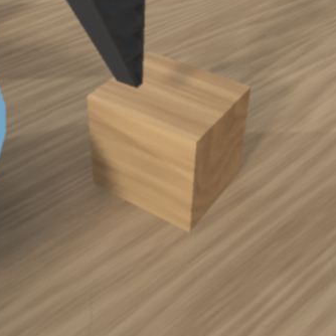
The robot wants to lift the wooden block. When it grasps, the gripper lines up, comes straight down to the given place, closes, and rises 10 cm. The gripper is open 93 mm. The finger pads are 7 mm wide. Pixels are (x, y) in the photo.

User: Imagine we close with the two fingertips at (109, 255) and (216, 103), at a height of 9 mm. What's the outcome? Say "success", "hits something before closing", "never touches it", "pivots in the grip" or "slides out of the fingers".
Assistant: success
